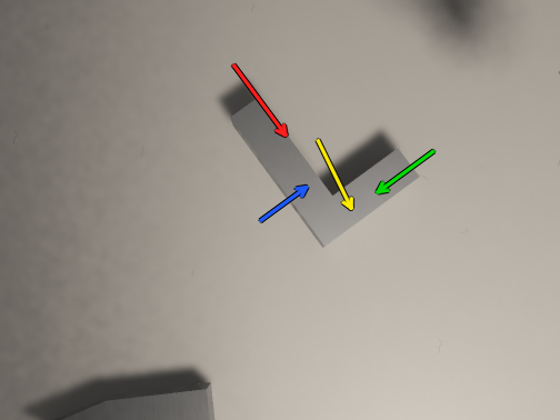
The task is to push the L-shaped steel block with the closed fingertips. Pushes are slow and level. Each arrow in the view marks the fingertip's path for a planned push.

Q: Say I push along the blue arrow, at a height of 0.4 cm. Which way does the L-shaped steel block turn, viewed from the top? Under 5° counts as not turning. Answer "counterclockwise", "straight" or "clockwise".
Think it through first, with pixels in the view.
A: The push goes from (260, 220) to (306, 187).
In the view, it goes mostly right.
The center of mass is at (319, 178).
The push's line passes through the center of mass.
Pushing right, through the center of mass, slides it with almost no turn.
Answer: straight
